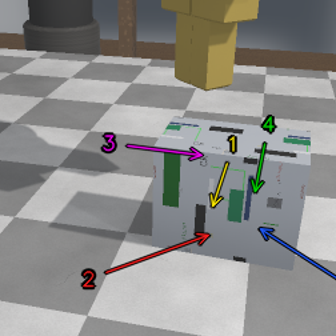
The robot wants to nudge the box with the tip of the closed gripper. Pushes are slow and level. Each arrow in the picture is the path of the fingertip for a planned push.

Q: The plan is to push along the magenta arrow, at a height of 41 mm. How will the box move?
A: It slides along with almost no turn.
